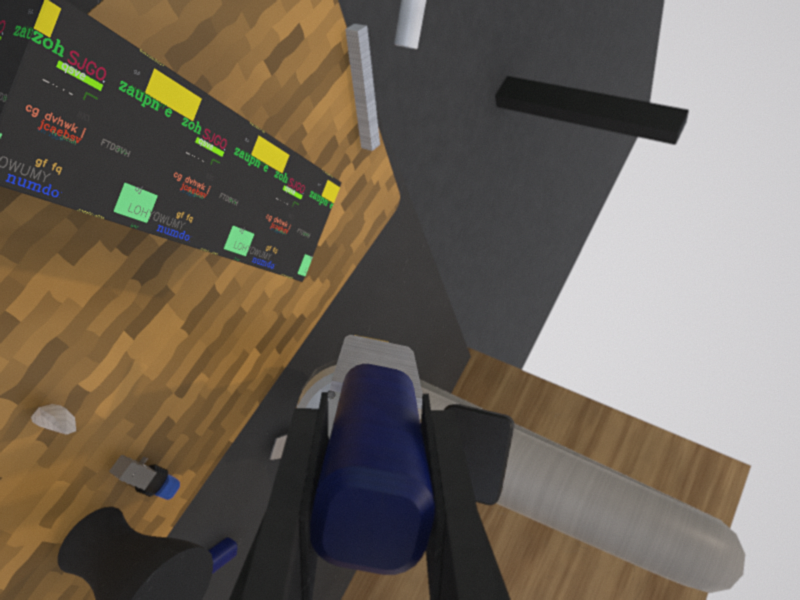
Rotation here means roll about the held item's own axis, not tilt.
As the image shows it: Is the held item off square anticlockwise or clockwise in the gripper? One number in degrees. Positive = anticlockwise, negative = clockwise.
-11
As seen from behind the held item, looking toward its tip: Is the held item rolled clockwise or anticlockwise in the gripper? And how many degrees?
11° clockwise
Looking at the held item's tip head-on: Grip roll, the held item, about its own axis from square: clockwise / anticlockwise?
anticlockwise
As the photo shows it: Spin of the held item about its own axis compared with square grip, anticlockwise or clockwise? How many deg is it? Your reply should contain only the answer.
11° clockwise
